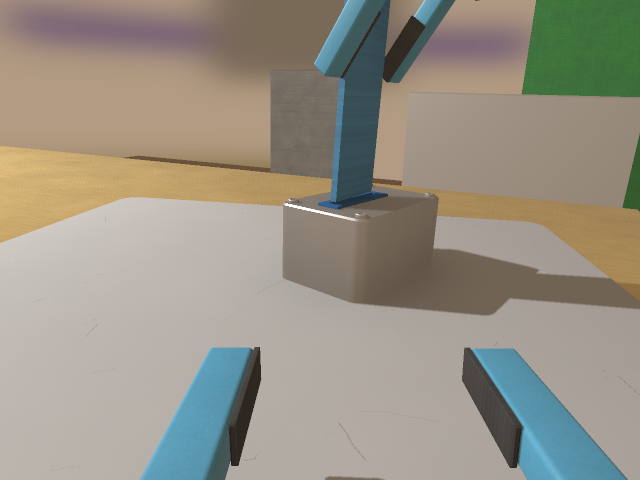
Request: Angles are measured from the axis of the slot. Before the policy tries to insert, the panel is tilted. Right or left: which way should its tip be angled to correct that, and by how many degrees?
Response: Right, 2 degrees
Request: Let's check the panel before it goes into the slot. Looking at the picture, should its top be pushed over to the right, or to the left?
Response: Left
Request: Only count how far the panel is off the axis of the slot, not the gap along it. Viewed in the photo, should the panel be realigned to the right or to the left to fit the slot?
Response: Right
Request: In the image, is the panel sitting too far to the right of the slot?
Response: No
